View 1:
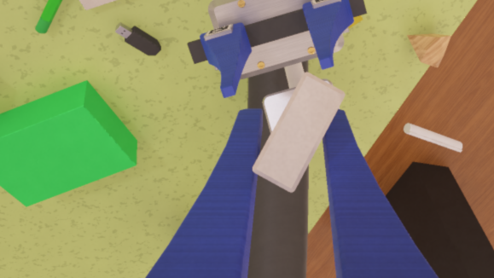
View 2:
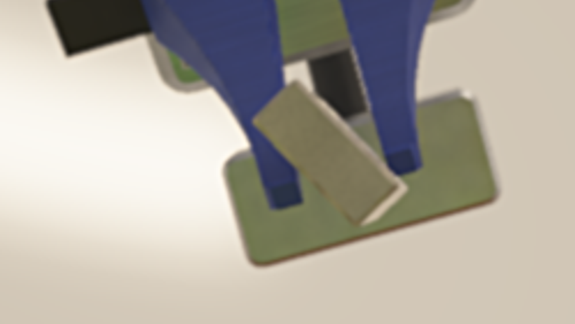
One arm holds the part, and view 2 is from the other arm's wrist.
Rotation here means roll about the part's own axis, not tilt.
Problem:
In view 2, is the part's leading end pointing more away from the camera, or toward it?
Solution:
Toward
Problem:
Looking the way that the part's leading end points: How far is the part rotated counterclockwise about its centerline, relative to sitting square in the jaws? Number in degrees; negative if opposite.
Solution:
-28.5
